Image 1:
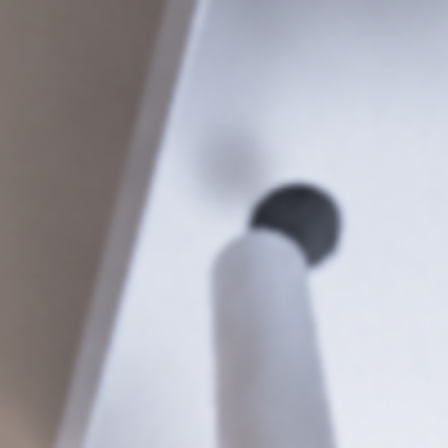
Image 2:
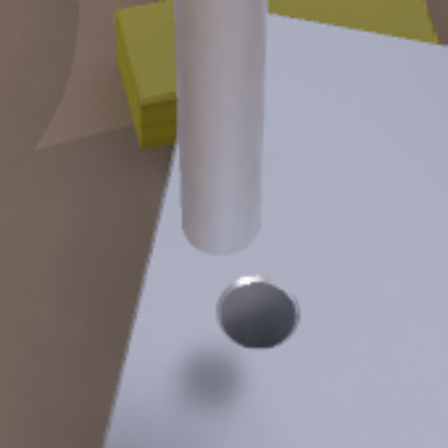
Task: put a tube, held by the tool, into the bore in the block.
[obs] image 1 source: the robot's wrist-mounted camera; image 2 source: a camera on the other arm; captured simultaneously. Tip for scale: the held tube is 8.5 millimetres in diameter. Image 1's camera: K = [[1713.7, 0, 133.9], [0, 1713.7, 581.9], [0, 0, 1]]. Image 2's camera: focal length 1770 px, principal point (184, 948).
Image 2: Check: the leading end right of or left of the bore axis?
Left

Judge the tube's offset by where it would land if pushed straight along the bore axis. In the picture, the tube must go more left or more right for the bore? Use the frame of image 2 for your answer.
More right

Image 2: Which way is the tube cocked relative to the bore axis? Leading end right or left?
Right

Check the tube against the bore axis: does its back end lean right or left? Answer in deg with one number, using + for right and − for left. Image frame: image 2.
-2

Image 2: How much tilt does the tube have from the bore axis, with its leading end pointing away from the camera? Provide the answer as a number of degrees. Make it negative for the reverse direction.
0

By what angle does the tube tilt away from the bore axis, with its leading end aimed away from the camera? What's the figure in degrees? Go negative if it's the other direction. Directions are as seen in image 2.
0

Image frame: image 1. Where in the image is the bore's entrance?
(295, 230)

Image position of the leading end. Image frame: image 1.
(257, 278)

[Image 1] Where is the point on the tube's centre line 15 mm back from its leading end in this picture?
(265, 349)

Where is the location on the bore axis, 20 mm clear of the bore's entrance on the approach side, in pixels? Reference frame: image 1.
(320, 313)

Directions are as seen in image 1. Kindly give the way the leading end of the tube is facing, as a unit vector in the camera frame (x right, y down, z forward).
[0.02, -0.52, 0.85]

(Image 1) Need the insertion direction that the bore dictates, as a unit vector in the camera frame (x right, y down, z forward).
[-0.02, -0.52, 0.85]

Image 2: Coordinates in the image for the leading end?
(221, 221)

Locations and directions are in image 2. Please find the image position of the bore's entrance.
(258, 312)

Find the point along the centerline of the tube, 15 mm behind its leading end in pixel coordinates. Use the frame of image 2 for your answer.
(221, 122)

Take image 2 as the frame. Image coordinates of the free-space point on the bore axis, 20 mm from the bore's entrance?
(269, 195)

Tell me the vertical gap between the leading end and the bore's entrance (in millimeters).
14.7

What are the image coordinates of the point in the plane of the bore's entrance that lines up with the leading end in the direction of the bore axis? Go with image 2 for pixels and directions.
(216, 305)

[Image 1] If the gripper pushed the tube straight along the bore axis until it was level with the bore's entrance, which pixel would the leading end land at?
(244, 219)

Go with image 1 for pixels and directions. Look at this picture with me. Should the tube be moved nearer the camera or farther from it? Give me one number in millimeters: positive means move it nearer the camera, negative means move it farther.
-2.4 mm

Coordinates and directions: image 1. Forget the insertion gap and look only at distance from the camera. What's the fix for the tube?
Move it away from the camera.
